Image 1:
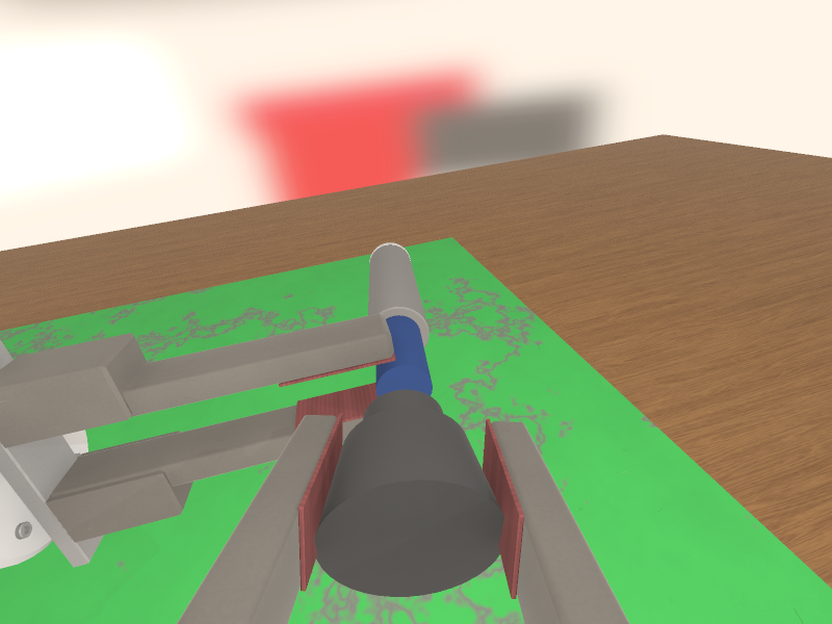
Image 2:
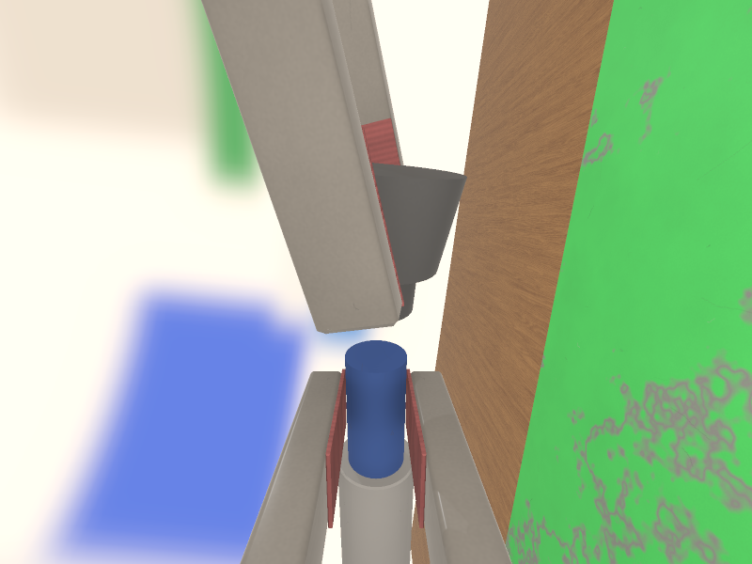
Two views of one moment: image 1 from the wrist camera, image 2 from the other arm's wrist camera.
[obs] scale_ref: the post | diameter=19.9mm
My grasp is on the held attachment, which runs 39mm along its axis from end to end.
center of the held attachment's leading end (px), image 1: x=403, y=420
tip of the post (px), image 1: x=404, y=389
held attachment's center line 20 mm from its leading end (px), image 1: x=407, y=474
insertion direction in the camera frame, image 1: [-0.09, -0.41, 0.91]
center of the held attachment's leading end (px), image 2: x=370, y=304
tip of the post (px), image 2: x=375, y=355
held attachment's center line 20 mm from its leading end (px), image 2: x=376, y=239
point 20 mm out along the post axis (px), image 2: x=375, y=297
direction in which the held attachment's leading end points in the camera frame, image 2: [-0.08, 0.93, 0.36]
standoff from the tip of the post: 18 mm
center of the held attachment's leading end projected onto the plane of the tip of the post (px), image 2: x=371, y=357
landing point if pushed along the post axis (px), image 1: x=400, y=386
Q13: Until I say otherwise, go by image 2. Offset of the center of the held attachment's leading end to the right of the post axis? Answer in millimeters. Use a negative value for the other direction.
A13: -2
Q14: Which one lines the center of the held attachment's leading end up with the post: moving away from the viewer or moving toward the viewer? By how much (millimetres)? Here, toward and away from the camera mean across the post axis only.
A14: 1 mm away
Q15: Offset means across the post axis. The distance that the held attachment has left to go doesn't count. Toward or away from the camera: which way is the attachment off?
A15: Toward the camera
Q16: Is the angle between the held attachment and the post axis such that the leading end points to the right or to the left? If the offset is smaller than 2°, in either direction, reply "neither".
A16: left
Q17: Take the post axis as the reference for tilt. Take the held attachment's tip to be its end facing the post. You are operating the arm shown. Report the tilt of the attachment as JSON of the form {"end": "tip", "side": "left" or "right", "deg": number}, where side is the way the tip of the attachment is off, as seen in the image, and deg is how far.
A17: {"end": "tip", "side": "left", "deg": 5}
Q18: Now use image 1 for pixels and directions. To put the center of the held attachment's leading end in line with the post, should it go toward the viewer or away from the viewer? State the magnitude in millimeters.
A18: 1 mm away
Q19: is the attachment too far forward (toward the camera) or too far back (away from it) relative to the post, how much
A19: too far forward, 1 mm
